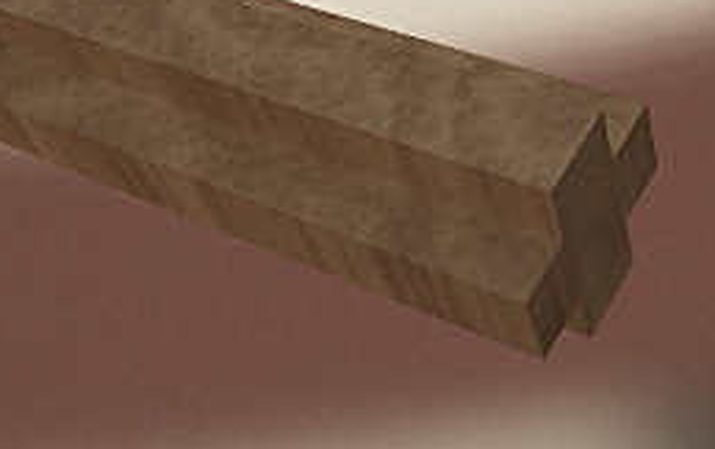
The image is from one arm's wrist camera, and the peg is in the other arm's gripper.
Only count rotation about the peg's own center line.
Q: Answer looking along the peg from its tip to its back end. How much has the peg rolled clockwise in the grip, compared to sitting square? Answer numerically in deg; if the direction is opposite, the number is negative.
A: 27

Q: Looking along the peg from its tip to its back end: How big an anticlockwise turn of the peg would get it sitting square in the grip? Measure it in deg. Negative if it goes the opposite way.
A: 27

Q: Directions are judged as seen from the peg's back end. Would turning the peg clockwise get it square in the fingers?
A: Yes
